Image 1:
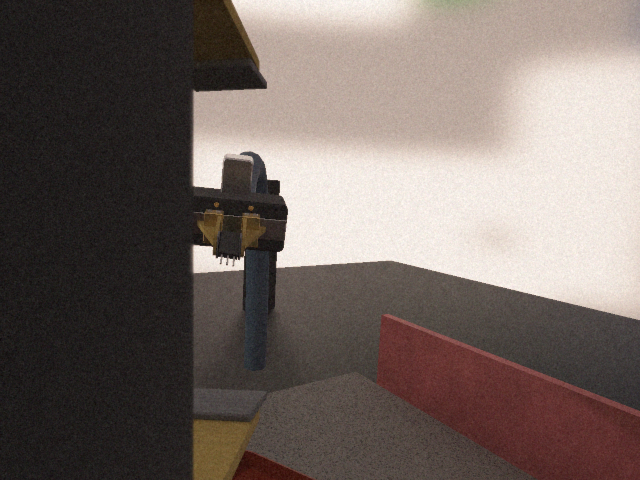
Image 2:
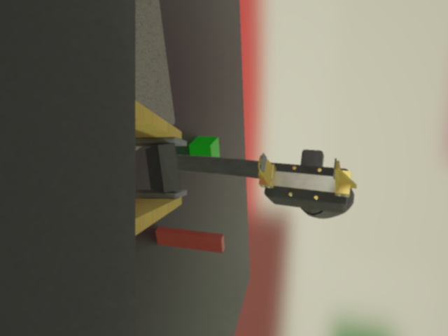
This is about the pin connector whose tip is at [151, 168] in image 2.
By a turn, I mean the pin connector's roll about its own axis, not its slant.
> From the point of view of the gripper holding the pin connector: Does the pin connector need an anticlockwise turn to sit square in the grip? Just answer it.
no
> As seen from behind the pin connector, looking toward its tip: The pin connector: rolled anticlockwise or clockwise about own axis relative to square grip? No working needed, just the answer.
anticlockwise
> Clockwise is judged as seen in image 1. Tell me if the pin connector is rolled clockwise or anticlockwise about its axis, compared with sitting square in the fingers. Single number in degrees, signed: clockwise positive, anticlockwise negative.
8
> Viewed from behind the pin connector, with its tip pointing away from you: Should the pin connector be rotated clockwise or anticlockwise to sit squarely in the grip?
clockwise
